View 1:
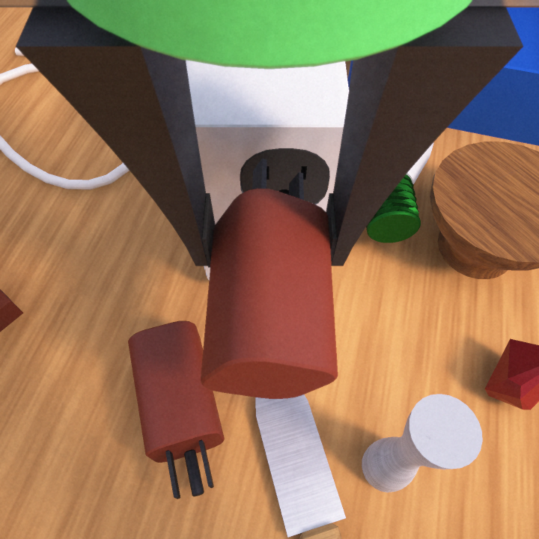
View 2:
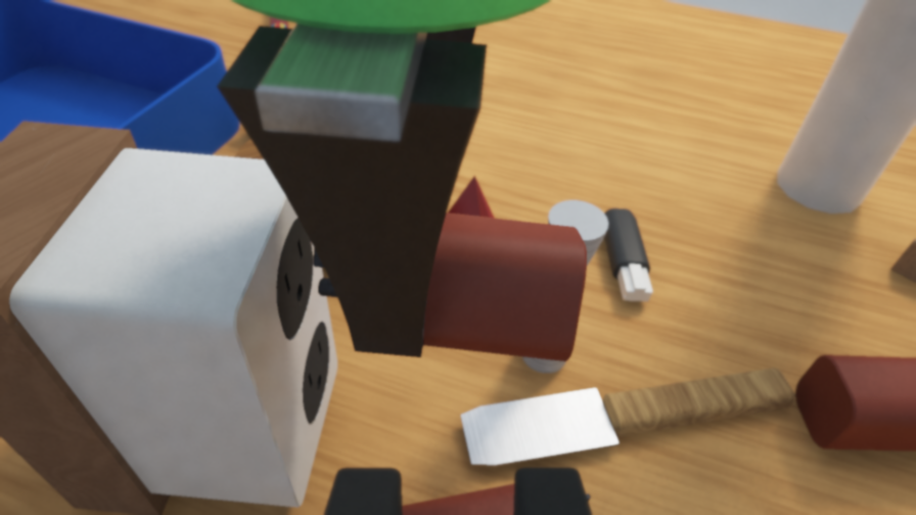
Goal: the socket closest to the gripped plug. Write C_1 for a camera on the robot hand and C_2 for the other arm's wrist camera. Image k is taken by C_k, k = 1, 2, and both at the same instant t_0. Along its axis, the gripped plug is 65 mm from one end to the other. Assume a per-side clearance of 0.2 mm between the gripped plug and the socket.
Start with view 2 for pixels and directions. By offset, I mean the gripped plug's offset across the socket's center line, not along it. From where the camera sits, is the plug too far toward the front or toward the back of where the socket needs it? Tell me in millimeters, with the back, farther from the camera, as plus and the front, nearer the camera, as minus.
-12.2 mm
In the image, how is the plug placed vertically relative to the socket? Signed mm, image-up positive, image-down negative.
+4.1 mm
